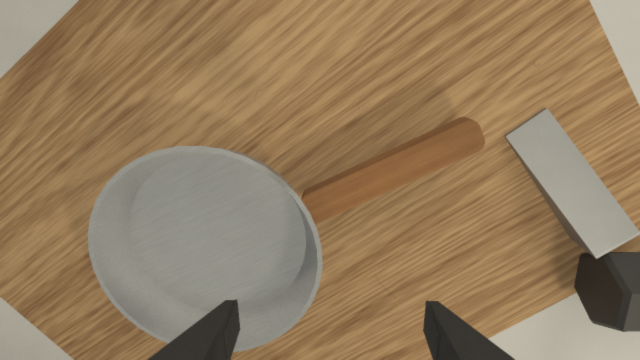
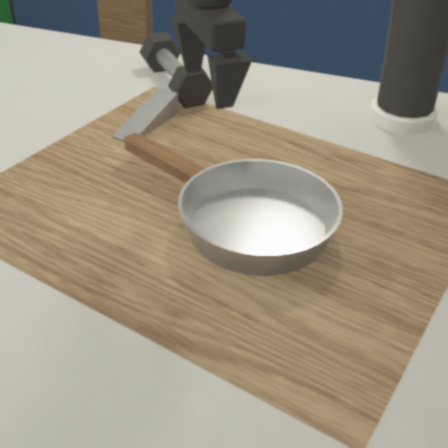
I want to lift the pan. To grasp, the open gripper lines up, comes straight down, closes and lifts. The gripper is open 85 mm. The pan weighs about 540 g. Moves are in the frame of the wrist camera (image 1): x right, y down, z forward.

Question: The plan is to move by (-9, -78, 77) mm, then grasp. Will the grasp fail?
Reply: Yes

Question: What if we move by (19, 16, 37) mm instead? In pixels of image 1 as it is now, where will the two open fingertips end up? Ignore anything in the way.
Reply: (287, 319) and (440, 320)

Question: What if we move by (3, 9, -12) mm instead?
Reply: (239, 344) and (438, 346)

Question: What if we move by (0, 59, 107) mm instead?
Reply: (270, 341) and (384, 342)

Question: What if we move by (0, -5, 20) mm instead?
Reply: (247, 289) and (413, 290)

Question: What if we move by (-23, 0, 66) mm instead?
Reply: (224, 276) and (358, 277)

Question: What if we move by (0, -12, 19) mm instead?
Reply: (247, 276) and (413, 277)

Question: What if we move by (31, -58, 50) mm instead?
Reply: (309, 186) and (453, 185)
